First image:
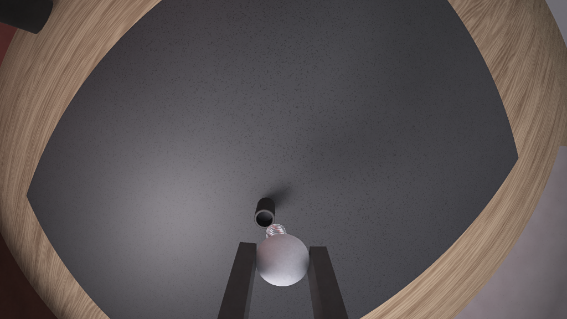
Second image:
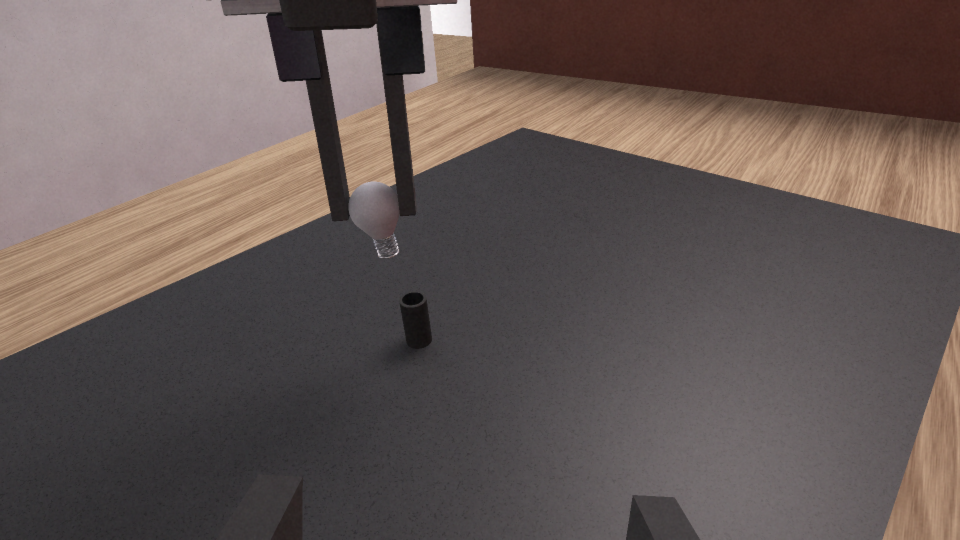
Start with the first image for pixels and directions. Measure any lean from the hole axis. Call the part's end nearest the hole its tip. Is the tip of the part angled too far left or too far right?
Too far left

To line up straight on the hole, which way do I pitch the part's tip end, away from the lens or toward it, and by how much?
Away from the lens, 6°

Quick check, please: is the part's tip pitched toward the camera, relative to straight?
Yes

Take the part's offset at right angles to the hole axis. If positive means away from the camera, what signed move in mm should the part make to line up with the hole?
+8 mm

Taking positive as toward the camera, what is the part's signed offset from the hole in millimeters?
+8 mm

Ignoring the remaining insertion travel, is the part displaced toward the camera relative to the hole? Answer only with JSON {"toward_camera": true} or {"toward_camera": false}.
{"toward_camera": true}

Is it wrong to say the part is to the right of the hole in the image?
No

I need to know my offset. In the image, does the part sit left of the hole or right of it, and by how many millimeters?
Right of it, 8 mm

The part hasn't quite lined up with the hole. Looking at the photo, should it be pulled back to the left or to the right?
It should be pulled back to the left.
